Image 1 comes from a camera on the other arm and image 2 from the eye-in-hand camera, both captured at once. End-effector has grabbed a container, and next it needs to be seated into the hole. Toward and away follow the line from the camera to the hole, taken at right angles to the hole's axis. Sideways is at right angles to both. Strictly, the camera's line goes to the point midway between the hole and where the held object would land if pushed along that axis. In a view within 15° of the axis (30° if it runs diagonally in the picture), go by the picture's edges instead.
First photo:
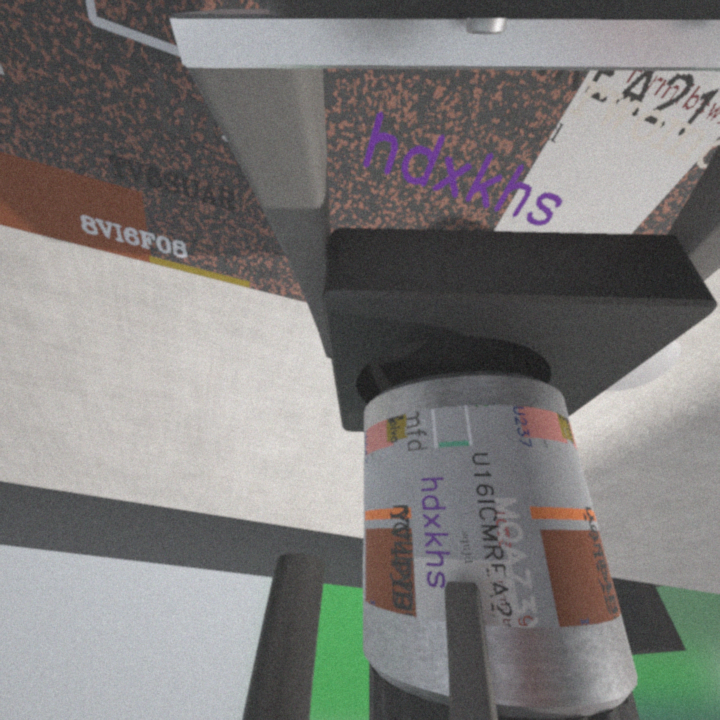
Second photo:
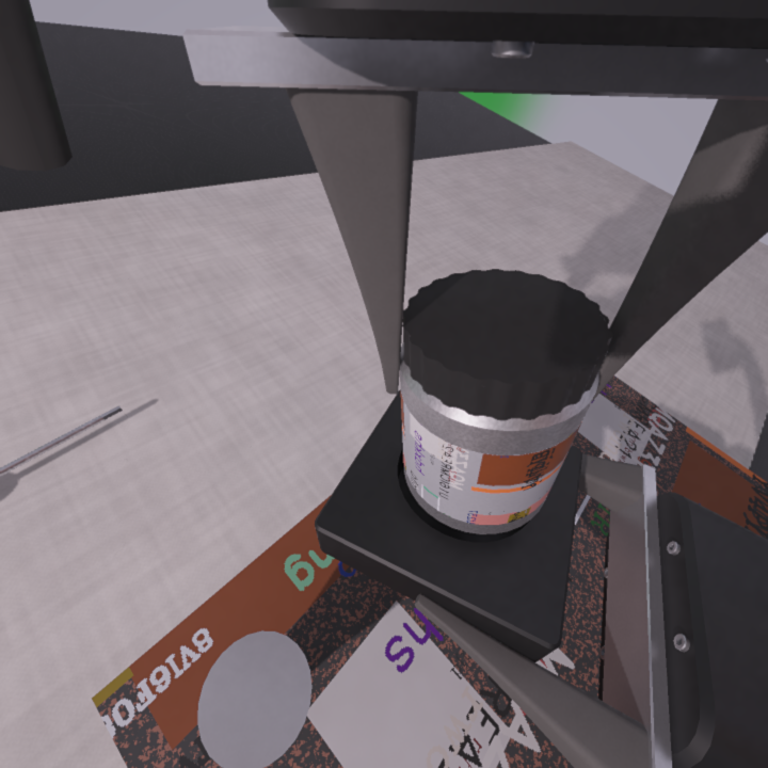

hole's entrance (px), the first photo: (448, 388)
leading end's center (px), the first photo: (456, 406)
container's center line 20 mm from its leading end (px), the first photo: (465, 477)
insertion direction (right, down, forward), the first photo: [0.04, -0.86, 0.51]
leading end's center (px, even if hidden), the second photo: (473, 468)
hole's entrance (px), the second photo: (467, 472)
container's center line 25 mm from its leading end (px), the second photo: (481, 427)
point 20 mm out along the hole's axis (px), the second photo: (476, 443)
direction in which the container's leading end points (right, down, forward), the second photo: [0.06, 0.72, 0.69]
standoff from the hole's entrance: 0.007 m
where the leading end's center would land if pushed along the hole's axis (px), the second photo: (470, 477)
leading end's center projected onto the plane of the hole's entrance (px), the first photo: (454, 386)
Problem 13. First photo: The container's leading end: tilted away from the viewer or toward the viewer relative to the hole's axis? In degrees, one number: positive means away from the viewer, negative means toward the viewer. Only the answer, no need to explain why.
-5
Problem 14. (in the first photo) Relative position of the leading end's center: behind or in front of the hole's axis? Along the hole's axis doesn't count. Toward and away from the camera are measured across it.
in front
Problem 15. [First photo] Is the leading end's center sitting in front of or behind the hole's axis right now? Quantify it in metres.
0.002 m in front
